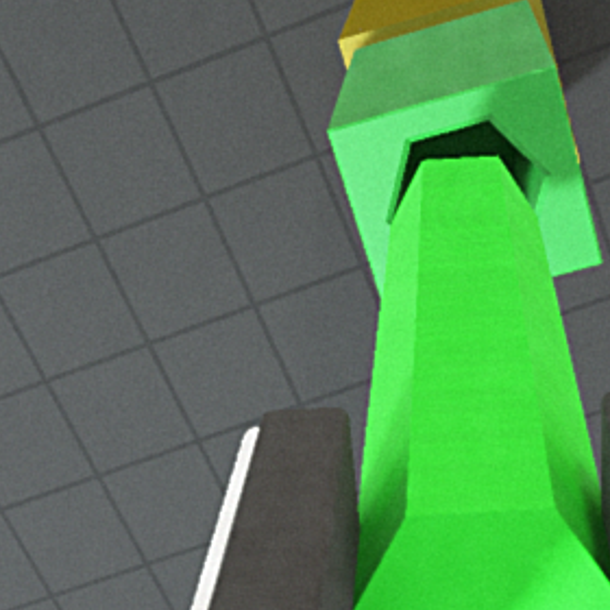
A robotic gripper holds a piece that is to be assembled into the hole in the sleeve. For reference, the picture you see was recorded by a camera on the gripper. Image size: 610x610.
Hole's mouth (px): (468, 198)
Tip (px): (463, 221)
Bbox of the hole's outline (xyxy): [394, 123, 542, 269]
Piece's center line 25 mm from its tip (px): (467, 276)
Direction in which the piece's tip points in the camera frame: [-0.01, -0.44, 0.90]
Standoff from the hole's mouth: 16.7 mm
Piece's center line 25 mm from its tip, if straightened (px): (467, 276)
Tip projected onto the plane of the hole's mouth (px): (462, 191)

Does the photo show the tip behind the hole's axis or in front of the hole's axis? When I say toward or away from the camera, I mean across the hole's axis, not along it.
In front

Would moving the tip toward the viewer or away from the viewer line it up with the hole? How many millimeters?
Away, 1.2 mm

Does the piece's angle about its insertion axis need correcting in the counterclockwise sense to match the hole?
Yes.
